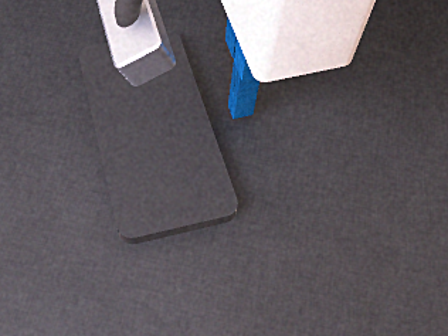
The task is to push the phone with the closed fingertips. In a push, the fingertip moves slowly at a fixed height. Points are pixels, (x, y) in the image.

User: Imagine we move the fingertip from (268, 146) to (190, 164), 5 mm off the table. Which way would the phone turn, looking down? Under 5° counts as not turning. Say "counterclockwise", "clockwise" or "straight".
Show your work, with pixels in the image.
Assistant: In the image, it goes mostly left.
The center of mass is at (152, 126).
The push's line passes below the center of mass.
Pushing left, below the center of mass, turns it clockwise.
Answer: clockwise
